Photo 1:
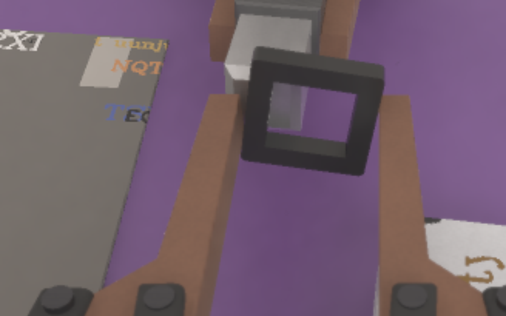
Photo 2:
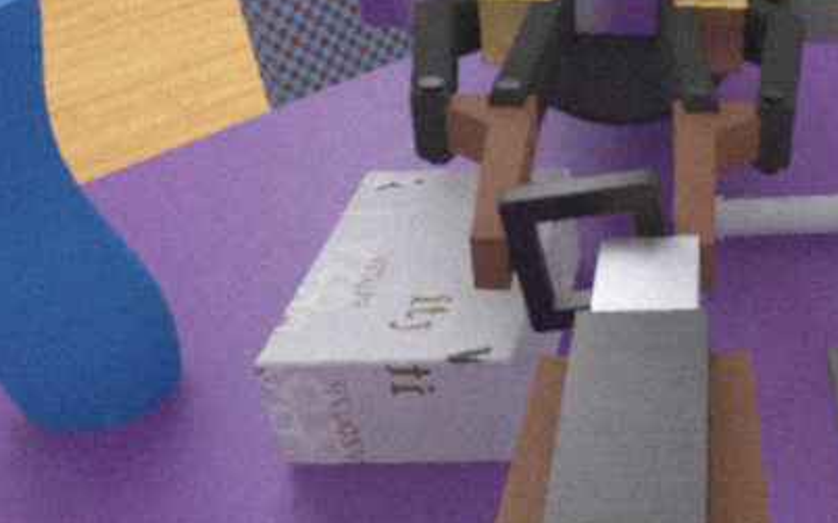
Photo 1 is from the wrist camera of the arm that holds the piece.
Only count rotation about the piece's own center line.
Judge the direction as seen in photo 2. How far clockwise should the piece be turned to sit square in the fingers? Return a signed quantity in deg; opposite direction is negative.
10.3

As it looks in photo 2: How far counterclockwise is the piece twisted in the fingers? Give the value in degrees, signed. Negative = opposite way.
10.3

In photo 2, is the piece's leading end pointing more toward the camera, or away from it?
toward

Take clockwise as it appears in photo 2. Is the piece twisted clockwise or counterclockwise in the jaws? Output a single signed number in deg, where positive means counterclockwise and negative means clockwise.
10.3

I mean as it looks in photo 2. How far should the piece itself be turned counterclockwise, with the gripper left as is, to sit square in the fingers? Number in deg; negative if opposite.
-10.3
